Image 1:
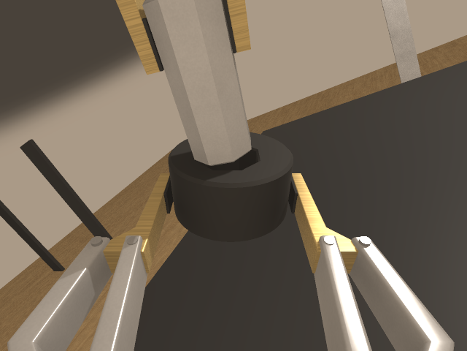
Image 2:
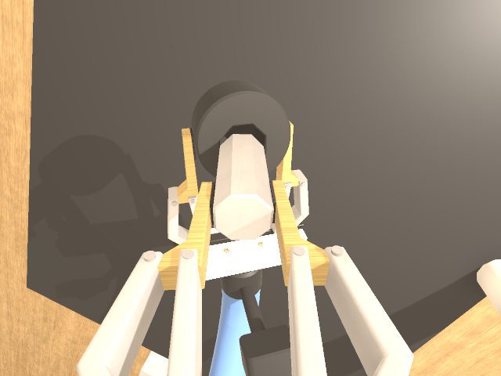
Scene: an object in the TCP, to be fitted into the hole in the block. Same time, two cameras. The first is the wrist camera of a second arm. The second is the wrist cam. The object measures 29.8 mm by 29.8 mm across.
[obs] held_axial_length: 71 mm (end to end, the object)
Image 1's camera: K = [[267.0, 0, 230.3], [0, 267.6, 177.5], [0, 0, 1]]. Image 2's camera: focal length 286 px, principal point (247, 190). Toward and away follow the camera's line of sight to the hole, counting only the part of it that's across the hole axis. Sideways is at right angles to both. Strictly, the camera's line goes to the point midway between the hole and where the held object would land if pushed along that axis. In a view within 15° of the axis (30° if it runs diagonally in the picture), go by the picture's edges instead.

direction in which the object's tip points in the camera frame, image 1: [0.22, 0.82, 0.53]
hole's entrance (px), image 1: (227, 154)
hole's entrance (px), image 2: (243, 147)
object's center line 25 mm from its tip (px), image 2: (242, 171)
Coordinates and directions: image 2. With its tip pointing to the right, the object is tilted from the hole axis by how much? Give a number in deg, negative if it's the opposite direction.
+12
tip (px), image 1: (223, 150)
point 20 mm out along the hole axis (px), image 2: (250, 159)
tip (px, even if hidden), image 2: (241, 153)
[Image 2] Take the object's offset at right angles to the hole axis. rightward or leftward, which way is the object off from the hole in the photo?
leftward
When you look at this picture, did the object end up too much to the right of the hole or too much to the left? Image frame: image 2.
left
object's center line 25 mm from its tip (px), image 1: (211, 105)
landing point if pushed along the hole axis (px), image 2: (240, 151)
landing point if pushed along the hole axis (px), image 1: (223, 157)
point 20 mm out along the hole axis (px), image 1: (227, 119)
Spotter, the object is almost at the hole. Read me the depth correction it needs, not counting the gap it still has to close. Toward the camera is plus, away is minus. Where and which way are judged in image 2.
+1.3 mm
